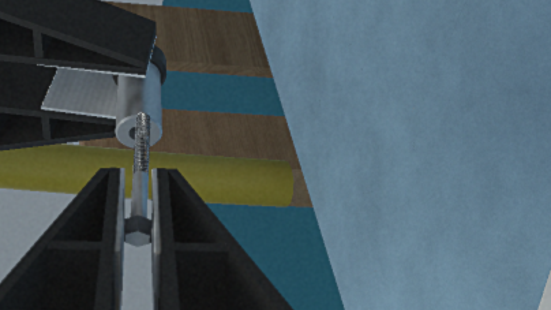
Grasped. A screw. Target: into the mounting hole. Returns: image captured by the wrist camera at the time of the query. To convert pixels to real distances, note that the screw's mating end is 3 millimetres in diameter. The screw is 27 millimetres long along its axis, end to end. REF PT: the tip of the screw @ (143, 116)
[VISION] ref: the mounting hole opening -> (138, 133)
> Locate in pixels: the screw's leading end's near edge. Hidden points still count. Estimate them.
(143, 111)
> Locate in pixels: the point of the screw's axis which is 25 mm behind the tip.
(138, 227)
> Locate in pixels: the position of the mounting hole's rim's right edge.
(148, 133)
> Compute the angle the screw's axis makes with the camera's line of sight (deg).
48.4°
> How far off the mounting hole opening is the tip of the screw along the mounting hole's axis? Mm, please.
0.7 mm
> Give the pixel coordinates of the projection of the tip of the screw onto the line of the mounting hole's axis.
(138, 136)
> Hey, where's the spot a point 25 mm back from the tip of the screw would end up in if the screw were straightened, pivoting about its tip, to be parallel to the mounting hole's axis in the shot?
(143, 220)
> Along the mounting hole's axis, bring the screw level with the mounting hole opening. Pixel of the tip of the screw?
(143, 114)
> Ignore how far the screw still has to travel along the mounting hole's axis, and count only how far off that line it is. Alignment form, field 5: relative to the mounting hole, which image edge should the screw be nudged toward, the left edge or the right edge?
Left edge
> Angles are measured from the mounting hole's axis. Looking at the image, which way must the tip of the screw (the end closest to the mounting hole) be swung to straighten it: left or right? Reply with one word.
left
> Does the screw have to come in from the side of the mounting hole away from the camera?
No
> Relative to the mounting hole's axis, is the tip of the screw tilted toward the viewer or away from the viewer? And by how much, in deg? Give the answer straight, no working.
toward, 4.3°
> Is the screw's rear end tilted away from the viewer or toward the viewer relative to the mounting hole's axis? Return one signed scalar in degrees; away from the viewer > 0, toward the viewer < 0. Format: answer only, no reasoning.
4.3
